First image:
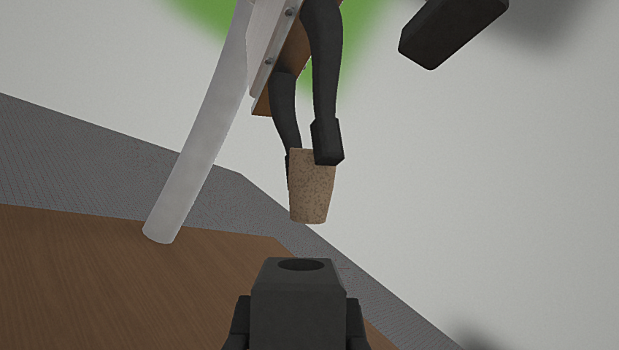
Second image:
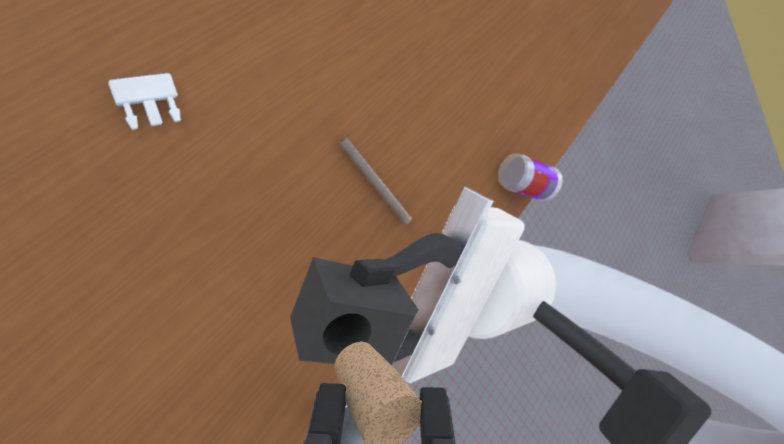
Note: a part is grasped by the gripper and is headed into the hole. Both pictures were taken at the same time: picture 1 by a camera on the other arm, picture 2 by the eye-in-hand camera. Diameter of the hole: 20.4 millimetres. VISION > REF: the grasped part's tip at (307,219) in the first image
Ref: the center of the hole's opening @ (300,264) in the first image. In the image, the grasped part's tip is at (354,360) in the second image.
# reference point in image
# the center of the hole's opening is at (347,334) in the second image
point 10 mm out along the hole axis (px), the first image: (301,240)
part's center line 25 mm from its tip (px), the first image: (312,162)
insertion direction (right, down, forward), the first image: [-0.02, 1.00, -0.03]
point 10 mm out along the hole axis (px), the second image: (353,350)
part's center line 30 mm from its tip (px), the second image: (394,423)
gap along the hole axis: 19 mm
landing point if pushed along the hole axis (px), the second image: (342,328)
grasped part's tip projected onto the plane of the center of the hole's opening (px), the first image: (306,262)

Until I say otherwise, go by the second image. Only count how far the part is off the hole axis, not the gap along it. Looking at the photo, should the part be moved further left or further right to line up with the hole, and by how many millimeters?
Further right, 1 mm

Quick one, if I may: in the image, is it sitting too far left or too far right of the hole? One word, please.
left

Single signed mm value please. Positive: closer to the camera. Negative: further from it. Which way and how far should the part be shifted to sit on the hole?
-4

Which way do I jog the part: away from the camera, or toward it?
away
